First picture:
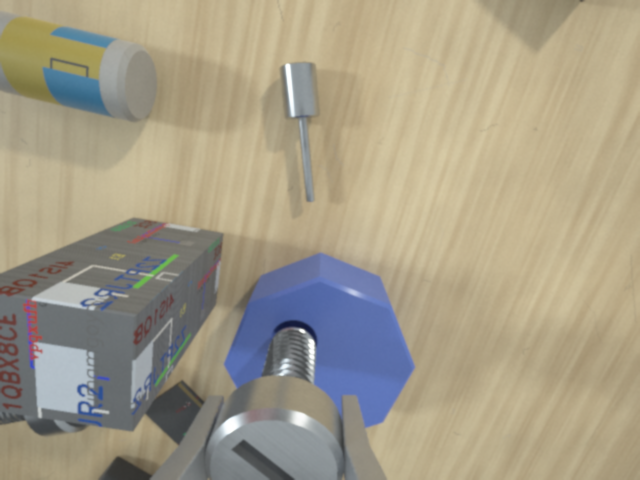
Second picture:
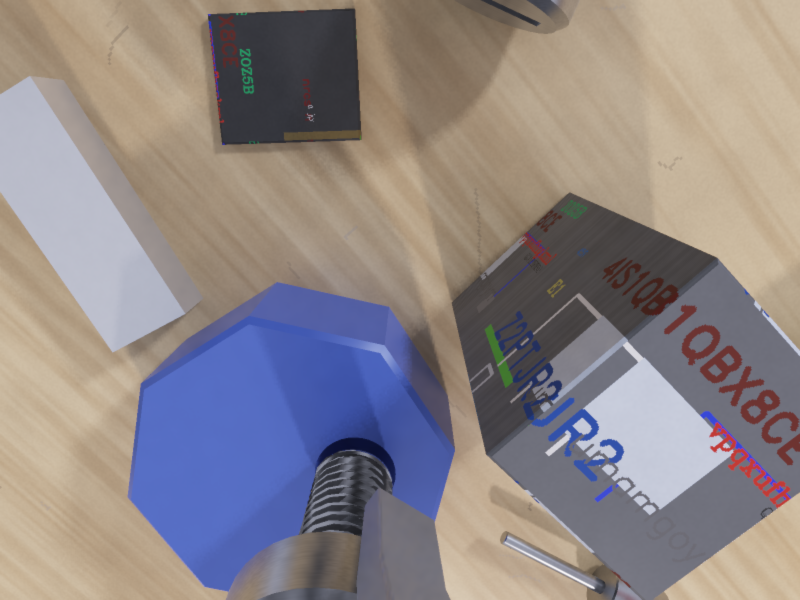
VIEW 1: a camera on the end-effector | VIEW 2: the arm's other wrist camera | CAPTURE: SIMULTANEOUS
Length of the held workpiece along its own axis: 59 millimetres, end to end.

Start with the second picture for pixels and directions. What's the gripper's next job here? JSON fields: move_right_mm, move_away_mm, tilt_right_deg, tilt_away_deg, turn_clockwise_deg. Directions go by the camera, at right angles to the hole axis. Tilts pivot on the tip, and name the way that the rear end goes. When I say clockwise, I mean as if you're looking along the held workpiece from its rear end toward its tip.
{"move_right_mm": 0.1, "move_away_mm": 0.1, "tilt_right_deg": 0, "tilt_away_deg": 0, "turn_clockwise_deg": 0}
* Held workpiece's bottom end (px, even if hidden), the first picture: [292, 346]
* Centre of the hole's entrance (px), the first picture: [294, 341]
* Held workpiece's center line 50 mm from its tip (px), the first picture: [278, 444]
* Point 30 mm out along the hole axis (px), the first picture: [286, 387]
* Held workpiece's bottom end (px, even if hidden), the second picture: [353, 483]
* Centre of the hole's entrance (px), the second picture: [355, 473]
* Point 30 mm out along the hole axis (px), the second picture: [342, 553]
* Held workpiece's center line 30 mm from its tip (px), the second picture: [340, 567]
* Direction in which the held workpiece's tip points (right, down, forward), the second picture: [0.02, -0.28, 0.96]
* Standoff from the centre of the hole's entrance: 4.4 mm
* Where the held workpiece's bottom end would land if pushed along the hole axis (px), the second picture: [355, 473]
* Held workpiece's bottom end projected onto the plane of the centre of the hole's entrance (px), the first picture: [293, 341]
